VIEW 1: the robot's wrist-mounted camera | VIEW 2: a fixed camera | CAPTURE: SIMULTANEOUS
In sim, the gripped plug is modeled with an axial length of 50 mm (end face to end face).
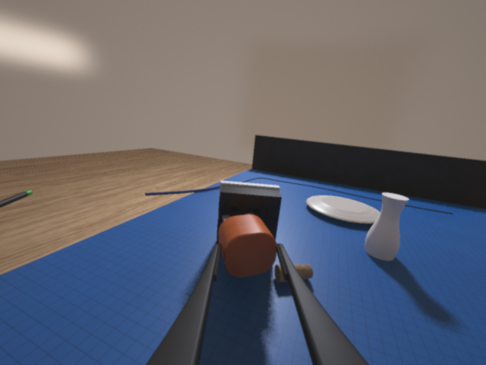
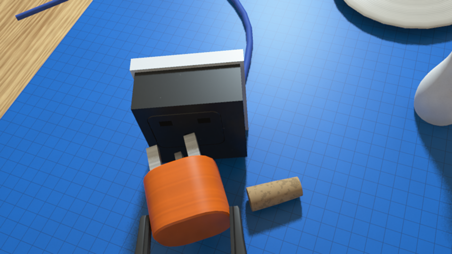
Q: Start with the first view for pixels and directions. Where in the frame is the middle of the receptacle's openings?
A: [244, 218]
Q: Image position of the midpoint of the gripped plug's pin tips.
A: [237, 224]
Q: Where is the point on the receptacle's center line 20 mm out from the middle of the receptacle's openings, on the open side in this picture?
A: [245, 228]
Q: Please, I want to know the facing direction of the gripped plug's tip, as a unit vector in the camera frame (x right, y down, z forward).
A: [-0.23, -0.28, 0.93]
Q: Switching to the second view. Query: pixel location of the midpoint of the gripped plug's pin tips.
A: [175, 149]
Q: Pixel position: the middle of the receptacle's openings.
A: [187, 130]
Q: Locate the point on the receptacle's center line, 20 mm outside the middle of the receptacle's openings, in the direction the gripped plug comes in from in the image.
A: [187, 160]
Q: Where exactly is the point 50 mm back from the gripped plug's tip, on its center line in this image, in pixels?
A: [194, 230]
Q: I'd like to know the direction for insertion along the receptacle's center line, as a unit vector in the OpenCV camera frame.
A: [-0.04, -0.84, 0.54]
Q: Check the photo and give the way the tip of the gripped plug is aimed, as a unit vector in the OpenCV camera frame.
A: [-0.26, -0.81, 0.53]
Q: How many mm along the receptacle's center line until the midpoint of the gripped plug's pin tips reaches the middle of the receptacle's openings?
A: 10.6 mm
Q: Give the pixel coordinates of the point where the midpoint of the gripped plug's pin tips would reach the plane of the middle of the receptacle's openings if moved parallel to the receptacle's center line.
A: [176, 133]
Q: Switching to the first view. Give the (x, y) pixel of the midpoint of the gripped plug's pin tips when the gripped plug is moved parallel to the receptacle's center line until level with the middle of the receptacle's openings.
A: [237, 220]
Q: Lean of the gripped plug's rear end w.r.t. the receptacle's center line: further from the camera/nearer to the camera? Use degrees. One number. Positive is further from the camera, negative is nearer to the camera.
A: +2
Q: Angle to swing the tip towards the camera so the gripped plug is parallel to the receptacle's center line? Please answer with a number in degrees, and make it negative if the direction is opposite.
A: -2
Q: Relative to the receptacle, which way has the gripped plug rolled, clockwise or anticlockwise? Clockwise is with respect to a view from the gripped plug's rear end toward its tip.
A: anticlockwise
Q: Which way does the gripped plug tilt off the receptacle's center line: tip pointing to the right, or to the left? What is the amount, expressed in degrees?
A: left, 13°
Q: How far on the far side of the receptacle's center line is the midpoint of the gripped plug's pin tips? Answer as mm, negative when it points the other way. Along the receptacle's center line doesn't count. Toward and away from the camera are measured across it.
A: +1.4
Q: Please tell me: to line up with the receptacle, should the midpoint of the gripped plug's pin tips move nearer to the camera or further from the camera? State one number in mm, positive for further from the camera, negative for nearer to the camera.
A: -1.4
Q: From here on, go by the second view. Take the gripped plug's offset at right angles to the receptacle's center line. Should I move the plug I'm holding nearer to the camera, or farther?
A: I should move it nearer.
